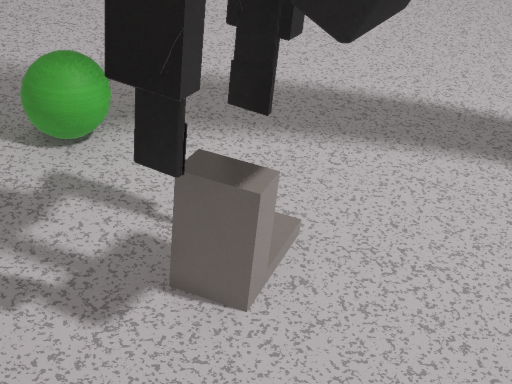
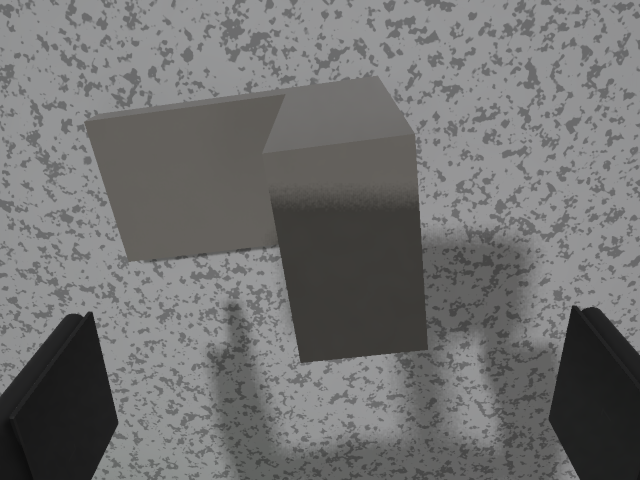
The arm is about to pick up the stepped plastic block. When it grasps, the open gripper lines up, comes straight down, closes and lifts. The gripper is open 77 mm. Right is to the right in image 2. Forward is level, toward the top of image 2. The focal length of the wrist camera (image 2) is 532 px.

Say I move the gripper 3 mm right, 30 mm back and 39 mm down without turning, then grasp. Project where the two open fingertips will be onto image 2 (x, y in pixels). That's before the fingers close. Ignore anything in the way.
(193, 365) and (489, 362)

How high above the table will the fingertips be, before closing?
40 mm

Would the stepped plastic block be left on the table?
Yes.
